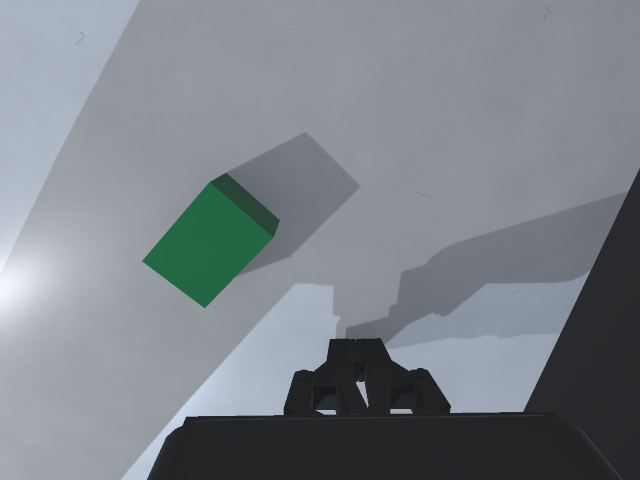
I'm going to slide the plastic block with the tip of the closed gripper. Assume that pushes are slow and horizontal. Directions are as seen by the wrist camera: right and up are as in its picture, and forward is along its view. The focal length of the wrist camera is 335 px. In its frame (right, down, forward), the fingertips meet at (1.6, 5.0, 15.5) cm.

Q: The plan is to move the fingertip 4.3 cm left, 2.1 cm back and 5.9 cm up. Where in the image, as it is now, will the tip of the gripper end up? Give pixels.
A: (251, 218)

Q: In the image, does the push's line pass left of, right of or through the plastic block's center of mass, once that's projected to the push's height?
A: Right of it

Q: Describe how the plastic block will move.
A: It slides, and turns counterclockwise by about 35° (seen from above).
